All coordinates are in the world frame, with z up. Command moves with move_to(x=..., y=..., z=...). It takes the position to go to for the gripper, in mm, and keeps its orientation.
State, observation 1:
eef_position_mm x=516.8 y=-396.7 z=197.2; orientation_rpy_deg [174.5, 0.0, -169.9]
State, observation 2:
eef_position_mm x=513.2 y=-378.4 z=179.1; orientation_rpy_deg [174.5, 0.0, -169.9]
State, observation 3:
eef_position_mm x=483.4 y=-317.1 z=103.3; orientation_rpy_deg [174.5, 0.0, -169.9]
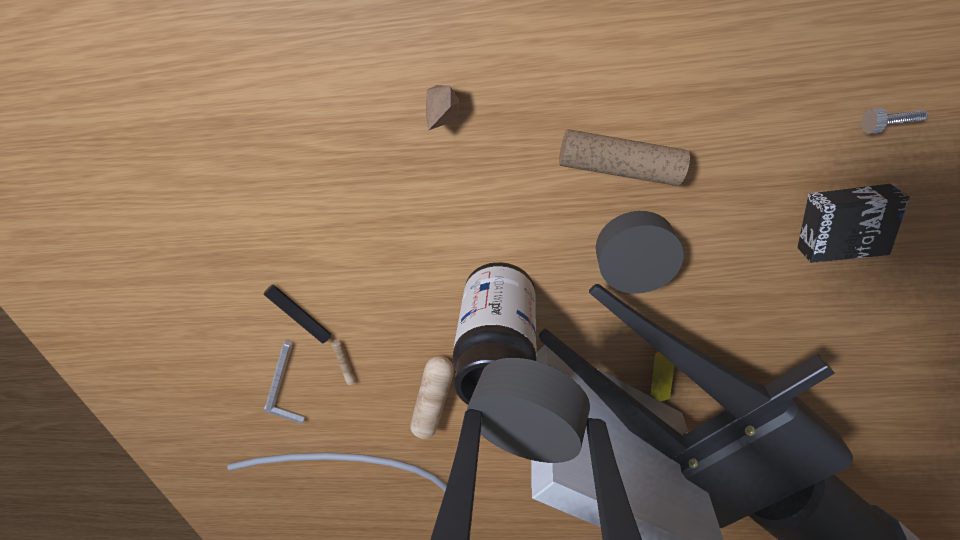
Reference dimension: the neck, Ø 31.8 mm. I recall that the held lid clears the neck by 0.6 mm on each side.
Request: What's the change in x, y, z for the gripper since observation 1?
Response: x=-33.4 y=79.6 z=-93.9
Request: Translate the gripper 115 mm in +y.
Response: move_to(x=483.4, y=-202.1, z=103.3)
